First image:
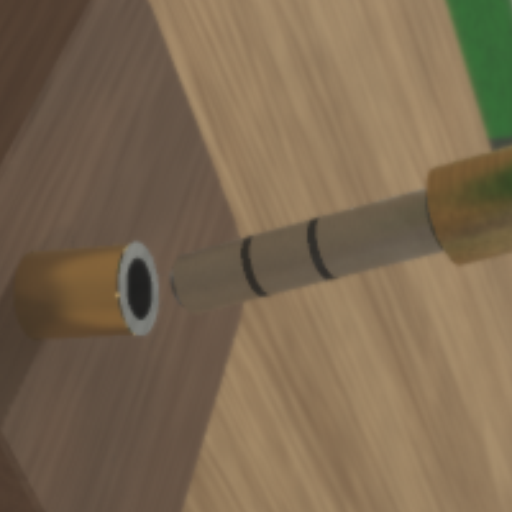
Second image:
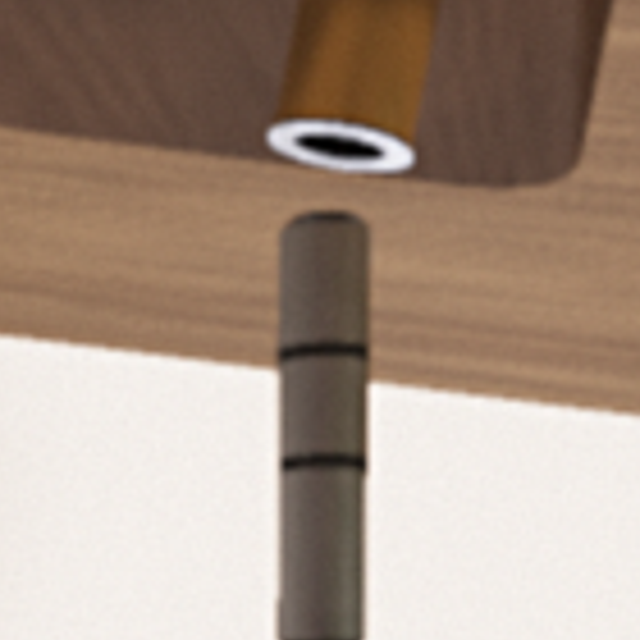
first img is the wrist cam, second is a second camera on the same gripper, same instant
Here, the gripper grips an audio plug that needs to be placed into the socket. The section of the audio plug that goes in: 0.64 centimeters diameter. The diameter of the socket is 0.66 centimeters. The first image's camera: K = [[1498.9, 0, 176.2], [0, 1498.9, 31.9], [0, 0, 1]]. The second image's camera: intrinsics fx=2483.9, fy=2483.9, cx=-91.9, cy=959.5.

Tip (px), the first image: (181, 286)
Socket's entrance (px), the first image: (139, 288)
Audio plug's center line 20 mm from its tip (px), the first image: (353, 240)
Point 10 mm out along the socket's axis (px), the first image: (226, 282)
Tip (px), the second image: (325, 217)
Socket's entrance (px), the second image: (340, 146)
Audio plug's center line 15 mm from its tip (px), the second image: (323, 437)
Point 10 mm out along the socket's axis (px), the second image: (310, 291)
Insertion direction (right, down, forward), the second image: [0.19, -0.98, -0.07]
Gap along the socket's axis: 5 mm
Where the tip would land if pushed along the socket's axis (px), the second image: (339, 146)
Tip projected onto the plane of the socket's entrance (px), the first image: (139, 288)
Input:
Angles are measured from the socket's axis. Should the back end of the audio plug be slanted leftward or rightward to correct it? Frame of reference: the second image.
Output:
It should be slanted leftward.
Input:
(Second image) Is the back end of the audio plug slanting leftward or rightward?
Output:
It slants rightward.
